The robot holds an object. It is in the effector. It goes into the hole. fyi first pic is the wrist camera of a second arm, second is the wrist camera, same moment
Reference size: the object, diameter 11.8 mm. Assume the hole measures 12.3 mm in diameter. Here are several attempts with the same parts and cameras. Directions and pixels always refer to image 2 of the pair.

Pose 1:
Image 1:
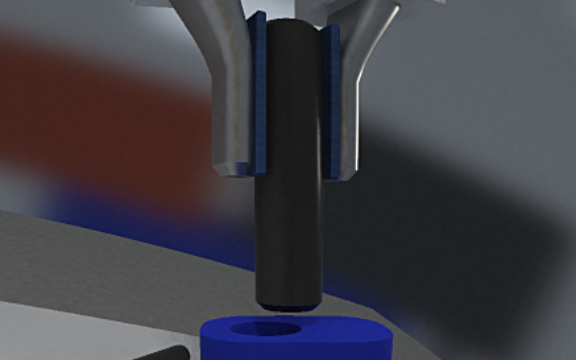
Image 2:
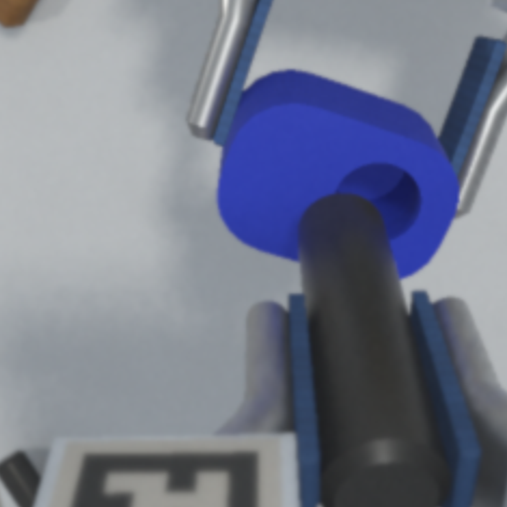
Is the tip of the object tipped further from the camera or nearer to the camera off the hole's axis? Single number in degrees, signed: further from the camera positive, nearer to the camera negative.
0.0
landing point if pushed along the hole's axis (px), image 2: (338, 218)
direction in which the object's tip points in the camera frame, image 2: [-0.02, -0.56, 0.83]
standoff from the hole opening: 2.8 mm

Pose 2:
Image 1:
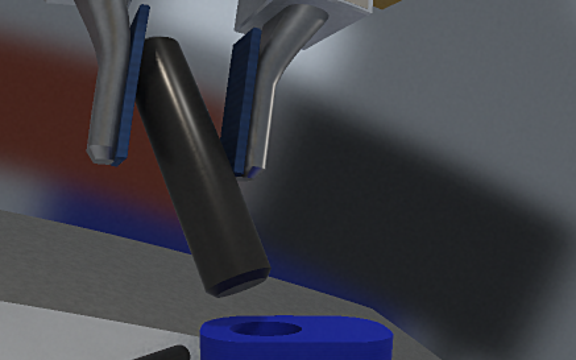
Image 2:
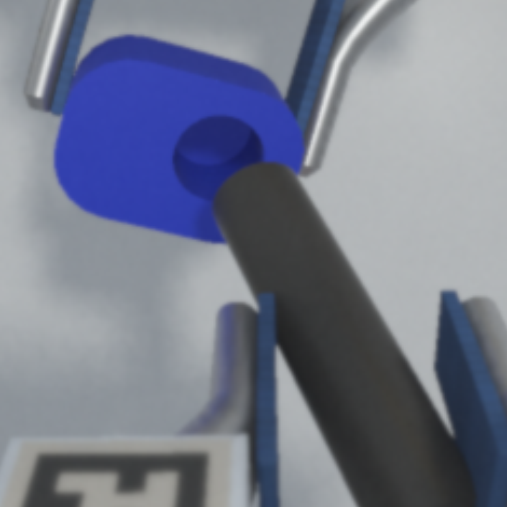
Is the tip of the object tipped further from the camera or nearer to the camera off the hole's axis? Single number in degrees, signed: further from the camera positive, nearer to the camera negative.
-23.2
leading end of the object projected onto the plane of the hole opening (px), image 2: (245, 172)
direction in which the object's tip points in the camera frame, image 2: [-0.37, -0.75, 0.55]
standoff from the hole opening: 6.8 mm

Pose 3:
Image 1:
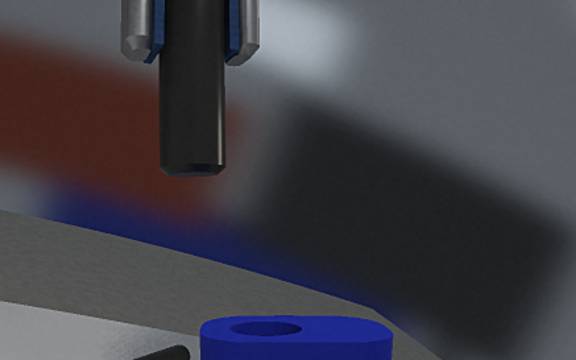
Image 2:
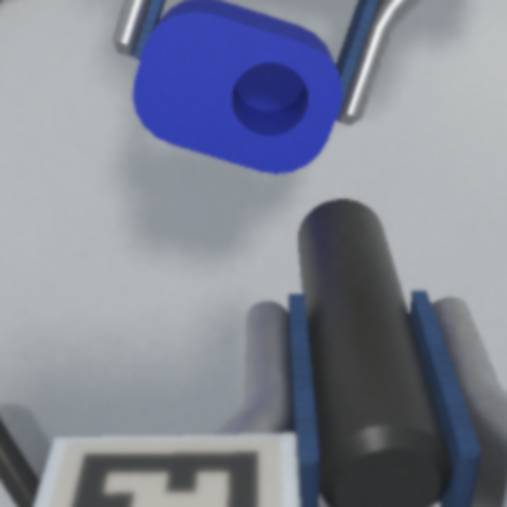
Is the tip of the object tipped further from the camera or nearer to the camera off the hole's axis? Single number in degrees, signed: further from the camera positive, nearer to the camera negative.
0.0
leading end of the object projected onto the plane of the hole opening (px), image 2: (326, 166)
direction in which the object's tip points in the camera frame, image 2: [-0.01, -0.52, 0.85]
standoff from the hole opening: 26.8 mm
